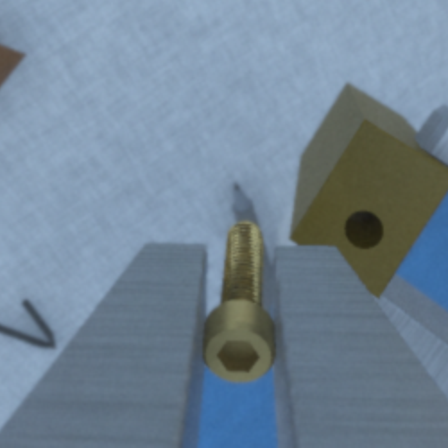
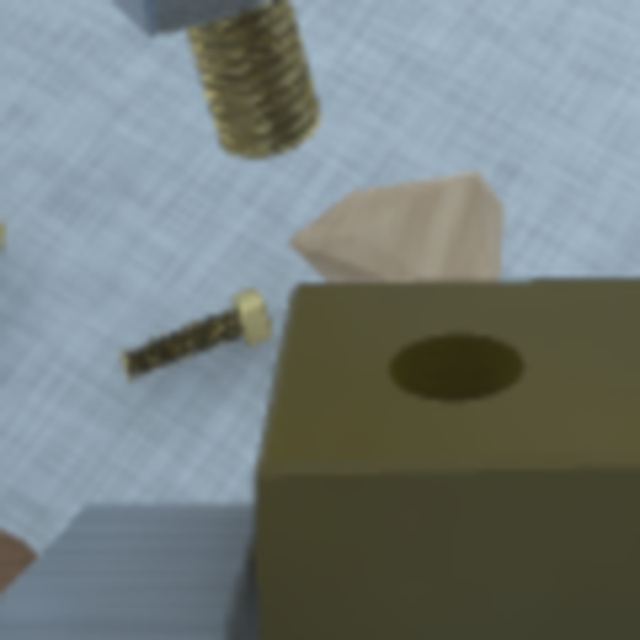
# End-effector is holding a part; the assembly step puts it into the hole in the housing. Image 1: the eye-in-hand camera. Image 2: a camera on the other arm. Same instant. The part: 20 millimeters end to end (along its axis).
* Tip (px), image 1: [245, 236]
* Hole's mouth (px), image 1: [363, 229]
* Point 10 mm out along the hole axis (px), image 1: [370, 257]
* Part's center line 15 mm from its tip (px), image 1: [240, 318]
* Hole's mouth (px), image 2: [456, 366]
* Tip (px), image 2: [271, 130]
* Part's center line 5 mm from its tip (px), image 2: [245, 38]
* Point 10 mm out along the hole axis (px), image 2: [452, 125]
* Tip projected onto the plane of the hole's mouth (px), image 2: [274, 225]
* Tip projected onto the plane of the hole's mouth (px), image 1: [249, 224]

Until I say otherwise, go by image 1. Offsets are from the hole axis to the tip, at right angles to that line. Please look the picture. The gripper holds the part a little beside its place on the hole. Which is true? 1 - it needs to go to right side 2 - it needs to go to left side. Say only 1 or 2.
1

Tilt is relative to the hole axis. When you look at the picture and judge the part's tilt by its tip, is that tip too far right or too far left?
The tip is too far left.

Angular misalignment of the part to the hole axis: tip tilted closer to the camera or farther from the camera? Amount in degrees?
14.9° closer

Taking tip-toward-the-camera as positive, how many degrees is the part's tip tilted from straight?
14.9 degrees

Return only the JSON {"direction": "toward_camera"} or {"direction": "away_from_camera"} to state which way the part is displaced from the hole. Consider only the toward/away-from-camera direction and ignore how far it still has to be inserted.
{"direction": "away_from_camera"}

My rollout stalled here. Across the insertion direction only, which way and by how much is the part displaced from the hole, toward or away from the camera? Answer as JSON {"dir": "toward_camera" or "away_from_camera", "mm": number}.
{"dir": "away_from_camera", "mm": 1.1}
